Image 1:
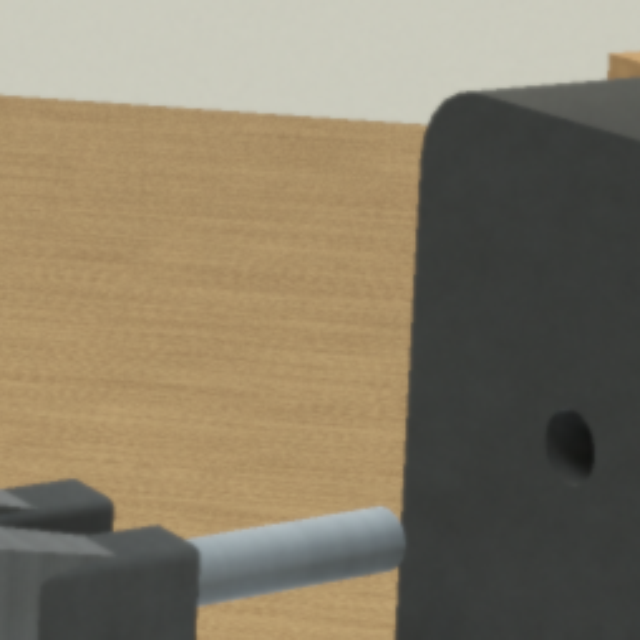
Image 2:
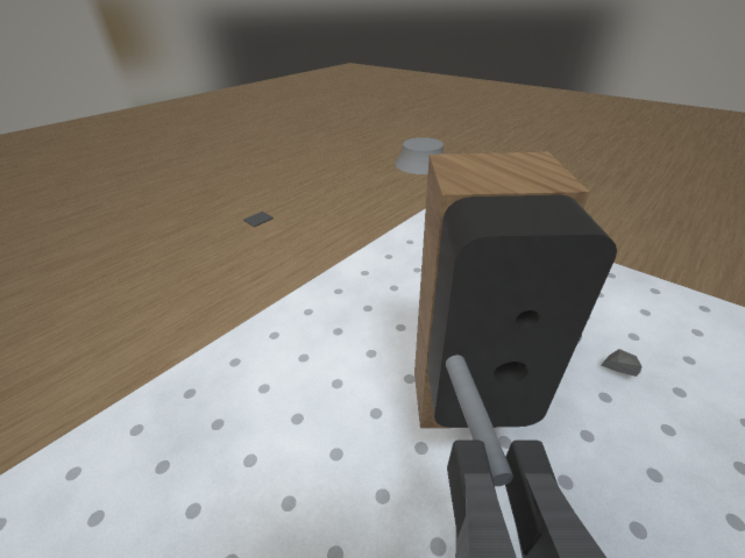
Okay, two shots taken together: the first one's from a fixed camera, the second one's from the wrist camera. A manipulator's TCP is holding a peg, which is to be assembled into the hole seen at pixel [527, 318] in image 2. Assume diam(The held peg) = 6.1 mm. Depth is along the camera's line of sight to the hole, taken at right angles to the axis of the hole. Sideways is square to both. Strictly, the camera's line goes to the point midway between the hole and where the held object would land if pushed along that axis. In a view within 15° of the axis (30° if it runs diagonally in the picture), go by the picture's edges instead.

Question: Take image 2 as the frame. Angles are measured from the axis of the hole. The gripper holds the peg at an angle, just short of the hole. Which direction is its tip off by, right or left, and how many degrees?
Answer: Left, 7 degrees
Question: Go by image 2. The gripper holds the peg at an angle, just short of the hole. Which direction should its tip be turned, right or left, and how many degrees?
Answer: Right, 7 degrees
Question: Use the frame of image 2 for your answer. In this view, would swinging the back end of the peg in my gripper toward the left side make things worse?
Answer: No
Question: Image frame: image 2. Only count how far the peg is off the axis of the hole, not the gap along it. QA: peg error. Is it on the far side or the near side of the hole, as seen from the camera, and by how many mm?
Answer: Far side, 5.5 mm
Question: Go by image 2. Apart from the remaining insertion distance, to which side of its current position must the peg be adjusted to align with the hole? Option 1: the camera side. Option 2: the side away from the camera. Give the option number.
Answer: 1
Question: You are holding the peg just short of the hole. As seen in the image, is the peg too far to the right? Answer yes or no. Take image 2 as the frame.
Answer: No
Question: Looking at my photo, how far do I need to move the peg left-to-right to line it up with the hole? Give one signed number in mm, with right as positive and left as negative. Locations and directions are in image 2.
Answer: +24.6 mm
